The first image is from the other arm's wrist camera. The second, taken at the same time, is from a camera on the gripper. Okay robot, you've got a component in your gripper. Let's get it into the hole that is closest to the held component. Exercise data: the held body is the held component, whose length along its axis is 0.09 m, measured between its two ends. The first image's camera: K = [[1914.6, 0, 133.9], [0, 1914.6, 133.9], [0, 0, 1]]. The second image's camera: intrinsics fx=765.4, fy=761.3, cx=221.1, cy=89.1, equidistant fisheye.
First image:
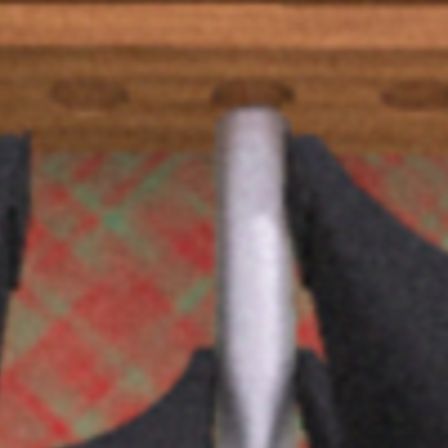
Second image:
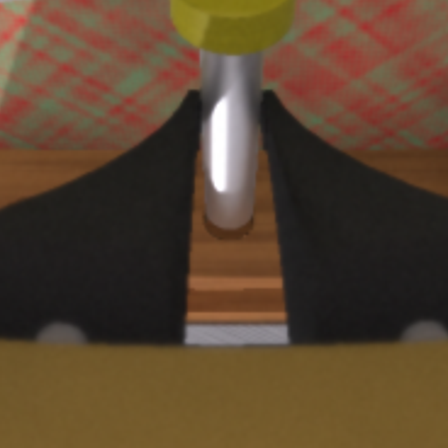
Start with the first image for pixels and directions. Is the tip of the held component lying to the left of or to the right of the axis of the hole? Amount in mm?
0.0 mm

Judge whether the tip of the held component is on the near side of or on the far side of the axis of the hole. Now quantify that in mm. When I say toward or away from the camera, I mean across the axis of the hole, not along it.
0.1 mm to the near side

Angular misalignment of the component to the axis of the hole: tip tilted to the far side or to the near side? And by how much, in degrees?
0°
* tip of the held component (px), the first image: (252, 115)
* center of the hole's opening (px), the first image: (252, 97)
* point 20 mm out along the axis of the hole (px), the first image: (253, 203)
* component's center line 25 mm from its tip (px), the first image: (253, 250)
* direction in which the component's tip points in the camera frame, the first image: [0.02, -0.90, 0.44]
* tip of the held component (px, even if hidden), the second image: (229, 211)
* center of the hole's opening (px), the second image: (229, 217)
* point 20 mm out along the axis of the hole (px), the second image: (229, 180)
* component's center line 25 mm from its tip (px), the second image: (230, 162)
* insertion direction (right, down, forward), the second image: [0.00, 0.61, 0.79]
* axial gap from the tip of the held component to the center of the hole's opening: 3.5 mm
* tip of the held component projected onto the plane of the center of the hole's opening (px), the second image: (229, 217)
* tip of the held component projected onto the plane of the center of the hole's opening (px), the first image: (252, 97)
